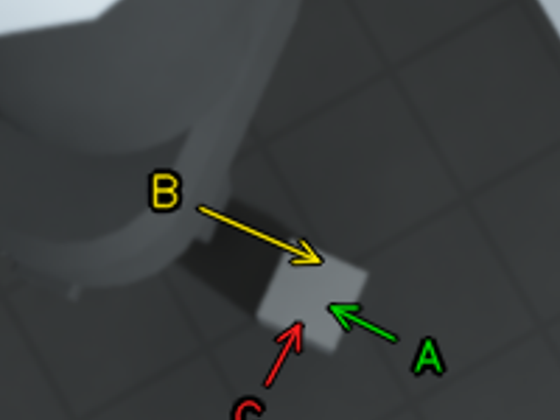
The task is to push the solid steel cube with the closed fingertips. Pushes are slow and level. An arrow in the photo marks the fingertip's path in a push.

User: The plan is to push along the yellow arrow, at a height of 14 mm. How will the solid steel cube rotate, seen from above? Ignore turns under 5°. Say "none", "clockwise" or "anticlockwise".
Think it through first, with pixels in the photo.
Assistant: The push goes from (200, 208) to (318, 260).
In the photo, it goes mostly right.
The center of mass is at (311, 299).
The push's line passes above the center of mass.
Pushing right, above the center of mass, turns it clockwise.
Answer: clockwise
